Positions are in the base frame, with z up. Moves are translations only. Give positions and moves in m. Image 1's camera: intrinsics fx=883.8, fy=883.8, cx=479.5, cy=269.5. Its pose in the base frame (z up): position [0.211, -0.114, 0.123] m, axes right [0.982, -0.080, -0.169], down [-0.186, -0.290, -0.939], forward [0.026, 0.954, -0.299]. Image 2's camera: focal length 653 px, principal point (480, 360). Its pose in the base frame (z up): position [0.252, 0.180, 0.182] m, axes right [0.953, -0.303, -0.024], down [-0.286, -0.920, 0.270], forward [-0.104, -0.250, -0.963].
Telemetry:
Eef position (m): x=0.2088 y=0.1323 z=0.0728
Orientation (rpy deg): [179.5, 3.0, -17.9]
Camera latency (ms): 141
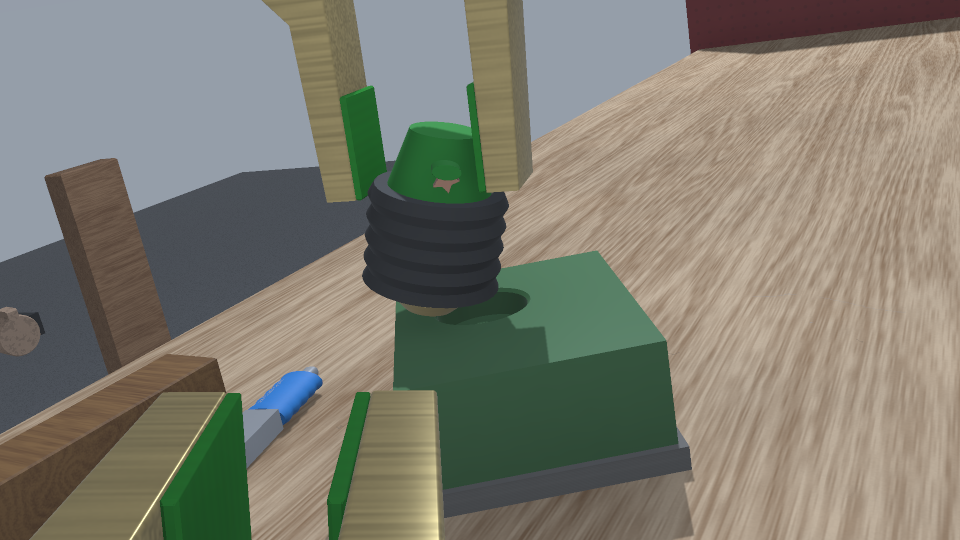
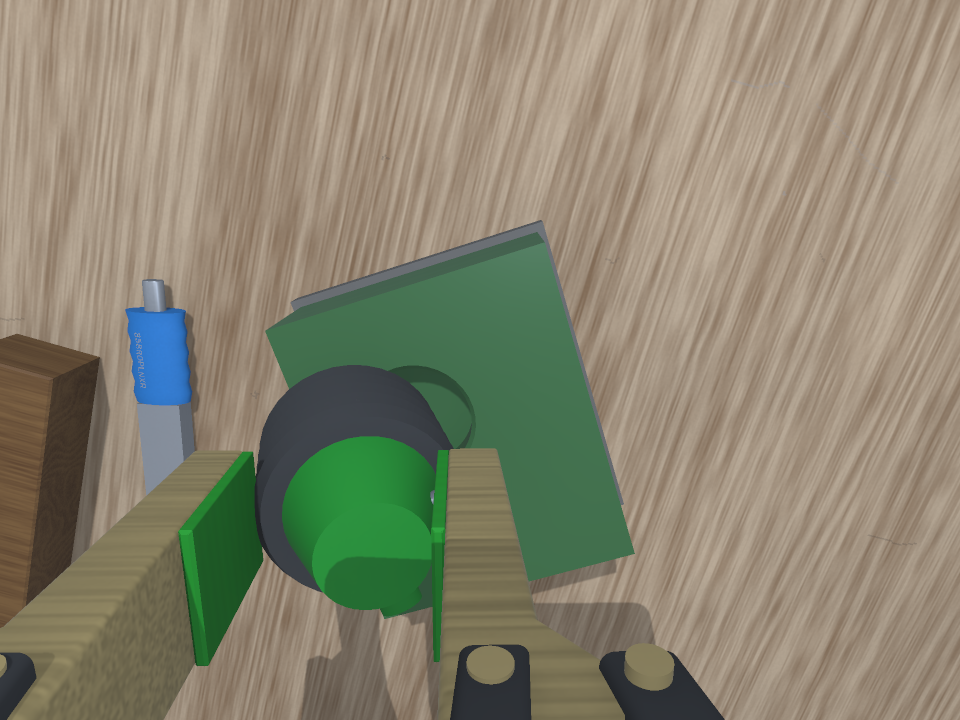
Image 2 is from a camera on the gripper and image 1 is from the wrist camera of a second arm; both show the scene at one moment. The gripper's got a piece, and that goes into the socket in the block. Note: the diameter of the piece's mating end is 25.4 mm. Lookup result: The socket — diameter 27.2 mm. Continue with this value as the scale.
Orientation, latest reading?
[179.5, 3.0, -17.9]
